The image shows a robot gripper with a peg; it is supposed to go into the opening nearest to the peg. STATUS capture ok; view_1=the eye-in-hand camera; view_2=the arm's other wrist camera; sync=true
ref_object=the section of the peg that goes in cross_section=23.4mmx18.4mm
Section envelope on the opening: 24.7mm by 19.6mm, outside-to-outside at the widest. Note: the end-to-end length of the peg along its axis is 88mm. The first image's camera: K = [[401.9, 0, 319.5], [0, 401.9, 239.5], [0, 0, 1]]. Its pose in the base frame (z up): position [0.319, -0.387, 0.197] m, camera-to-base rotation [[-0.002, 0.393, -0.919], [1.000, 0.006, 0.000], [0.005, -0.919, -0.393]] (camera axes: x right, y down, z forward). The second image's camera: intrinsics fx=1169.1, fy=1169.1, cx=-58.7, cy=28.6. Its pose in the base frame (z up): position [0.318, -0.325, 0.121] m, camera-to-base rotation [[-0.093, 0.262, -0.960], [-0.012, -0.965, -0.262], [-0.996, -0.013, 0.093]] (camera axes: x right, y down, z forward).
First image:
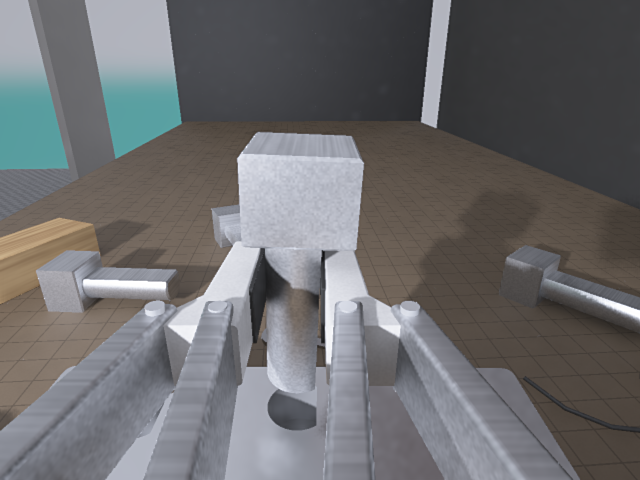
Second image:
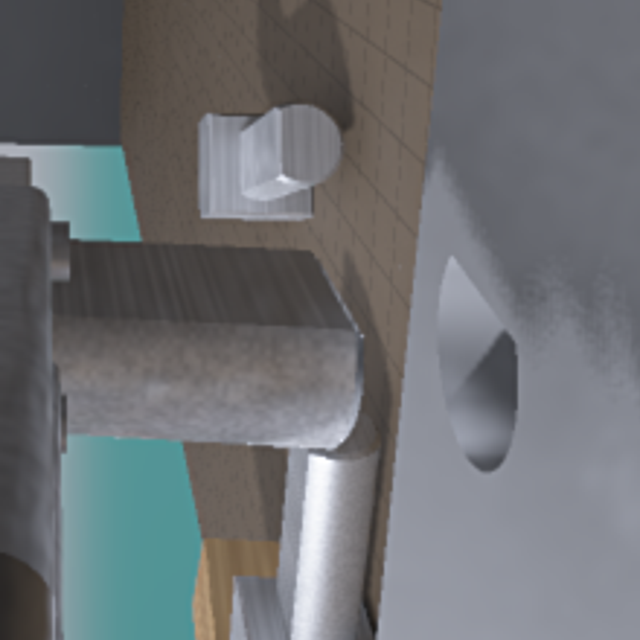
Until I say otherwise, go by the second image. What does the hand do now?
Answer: Swing the peg's rear end 2.8 degrees away from the camera, pivoting on its tip. Shift the peg 1.0 mm down in the image and 1.9 mm toward the camera. Then push it straight in.
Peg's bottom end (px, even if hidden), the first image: (297, 372)
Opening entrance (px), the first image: (298, 404)
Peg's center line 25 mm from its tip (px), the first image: (299, 319)
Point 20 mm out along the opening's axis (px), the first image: (297, 364)
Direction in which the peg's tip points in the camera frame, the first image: [-0.04, 0.90, 0.42]
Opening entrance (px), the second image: (474, 354)
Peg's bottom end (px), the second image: (335, 340)
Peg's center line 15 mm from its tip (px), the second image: (202, 334)
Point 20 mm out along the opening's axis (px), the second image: (290, 348)
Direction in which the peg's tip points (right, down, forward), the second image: [1.00, 0.04, -0.05]
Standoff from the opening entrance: 14.6 mm
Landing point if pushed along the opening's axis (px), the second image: (467, 345)
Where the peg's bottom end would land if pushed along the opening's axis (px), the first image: (298, 400)
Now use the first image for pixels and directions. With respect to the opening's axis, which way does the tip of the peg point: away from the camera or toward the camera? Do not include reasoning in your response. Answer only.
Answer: Away
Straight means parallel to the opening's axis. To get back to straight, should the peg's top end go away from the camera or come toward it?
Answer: Away
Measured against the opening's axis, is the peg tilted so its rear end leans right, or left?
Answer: Right
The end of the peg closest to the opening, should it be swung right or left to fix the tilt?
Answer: It should be swung right.
